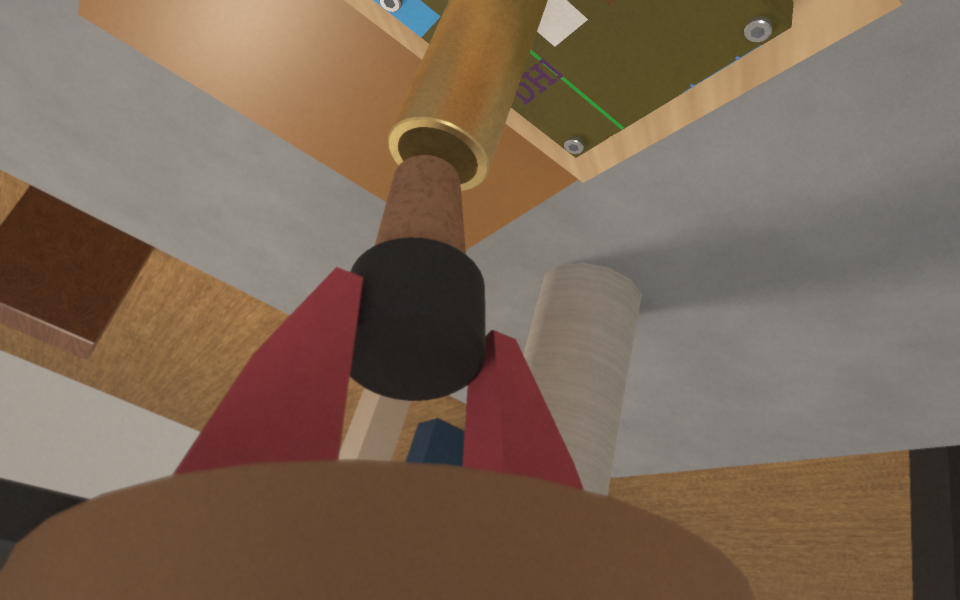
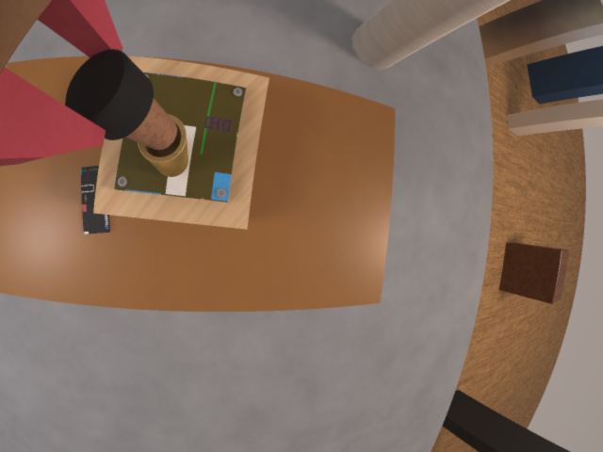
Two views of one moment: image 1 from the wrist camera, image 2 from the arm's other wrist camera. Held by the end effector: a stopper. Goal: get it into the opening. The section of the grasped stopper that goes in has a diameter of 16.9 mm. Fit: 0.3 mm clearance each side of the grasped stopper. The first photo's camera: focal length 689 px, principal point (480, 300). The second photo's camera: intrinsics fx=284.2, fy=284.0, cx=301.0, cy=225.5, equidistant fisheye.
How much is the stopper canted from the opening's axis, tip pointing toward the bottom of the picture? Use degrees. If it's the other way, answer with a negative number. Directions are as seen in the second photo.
+6
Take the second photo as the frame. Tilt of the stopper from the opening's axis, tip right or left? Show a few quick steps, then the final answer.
Tip at (161, 133)
30 mm back along its center line: (122, 105)
If it were straight, that would be at (152, 111)
The difference has a component of 31.9 px left
At about 2.99 px/mm, that's 31.9 / 2.99 = 10.7 mm
Its tail end leans asin(10.7 / 30) = 21° that way, so its tip points right
So: Right
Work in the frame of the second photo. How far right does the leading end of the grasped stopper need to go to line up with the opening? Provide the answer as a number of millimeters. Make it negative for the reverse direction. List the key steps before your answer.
Tip at (161, 133), opening at (161, 137)
Gap along the axis ≈ 6.6 mm
Pushed straight in, it lands at (163, 137)
Its miss has a component of 1.8 px right
Scale that way ≈ 2.23 px/mm
Offset = 1.8 / 2.23 = 0.8 mm
So: -0.8
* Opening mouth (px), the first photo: (437, 157)
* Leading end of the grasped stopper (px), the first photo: (426, 183)
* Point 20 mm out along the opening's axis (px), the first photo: (407, 234)
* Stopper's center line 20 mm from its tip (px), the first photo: (420, 248)
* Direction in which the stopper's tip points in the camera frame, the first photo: [0.00, -0.72, 0.70]
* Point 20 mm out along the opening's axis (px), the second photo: (156, 125)
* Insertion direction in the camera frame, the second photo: [-0.37, -0.08, 0.93]
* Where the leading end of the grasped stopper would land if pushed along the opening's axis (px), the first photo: (436, 159)
